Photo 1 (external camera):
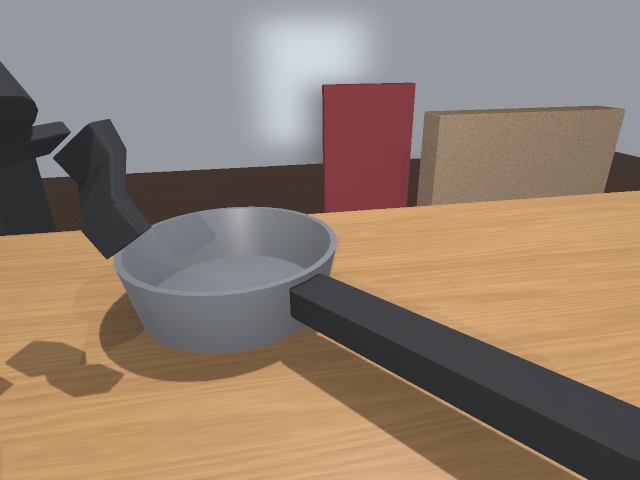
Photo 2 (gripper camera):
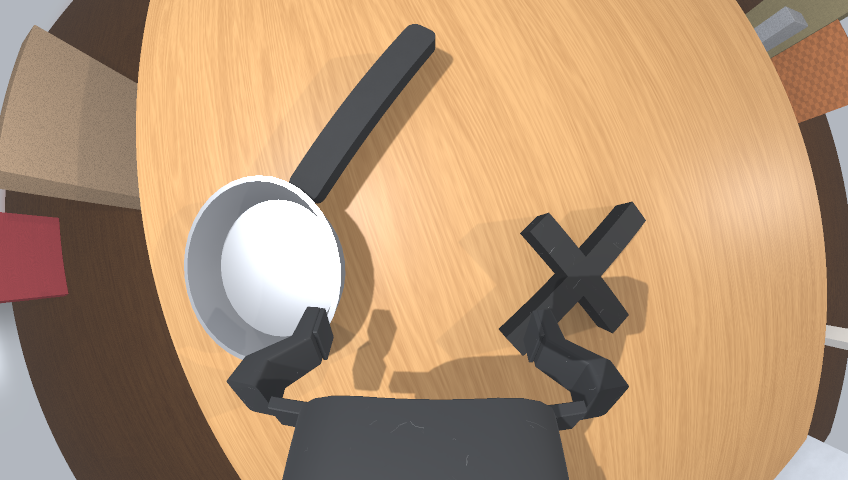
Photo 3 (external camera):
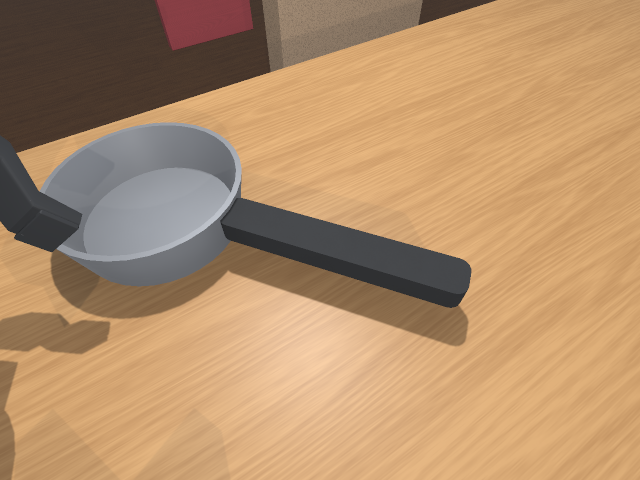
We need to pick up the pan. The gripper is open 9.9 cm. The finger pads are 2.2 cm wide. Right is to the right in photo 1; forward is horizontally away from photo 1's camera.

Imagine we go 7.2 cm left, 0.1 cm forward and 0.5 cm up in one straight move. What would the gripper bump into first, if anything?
Nothing
